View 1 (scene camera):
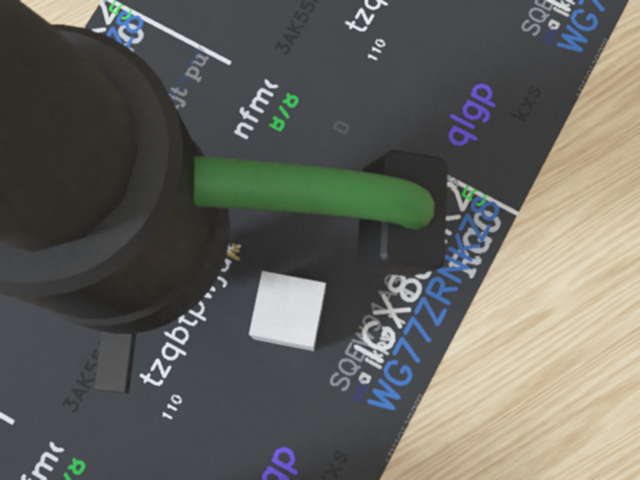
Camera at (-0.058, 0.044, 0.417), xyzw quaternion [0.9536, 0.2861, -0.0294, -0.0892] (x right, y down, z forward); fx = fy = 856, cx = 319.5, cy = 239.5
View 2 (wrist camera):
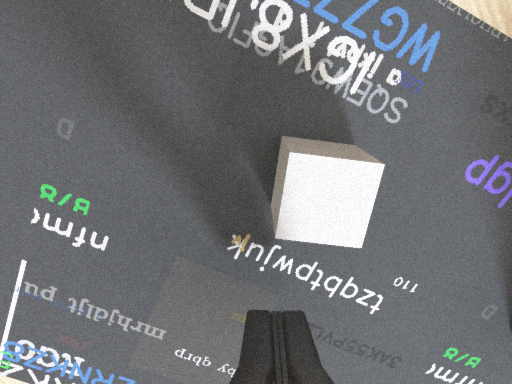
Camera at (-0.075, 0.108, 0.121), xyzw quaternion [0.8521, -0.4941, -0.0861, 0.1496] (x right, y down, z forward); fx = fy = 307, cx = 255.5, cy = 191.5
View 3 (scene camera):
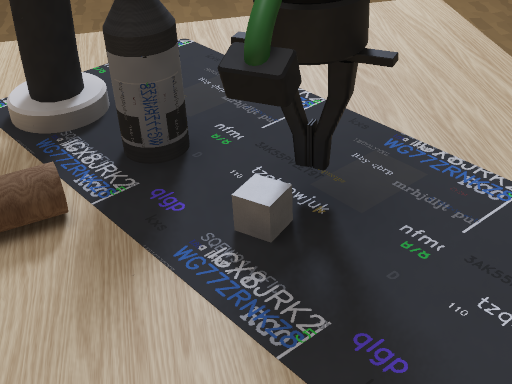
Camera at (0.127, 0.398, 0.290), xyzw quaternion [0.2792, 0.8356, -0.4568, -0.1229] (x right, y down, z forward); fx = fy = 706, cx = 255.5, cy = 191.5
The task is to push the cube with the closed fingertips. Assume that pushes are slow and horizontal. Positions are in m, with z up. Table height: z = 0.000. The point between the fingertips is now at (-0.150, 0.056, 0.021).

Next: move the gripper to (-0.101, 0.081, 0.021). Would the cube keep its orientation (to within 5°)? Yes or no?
No
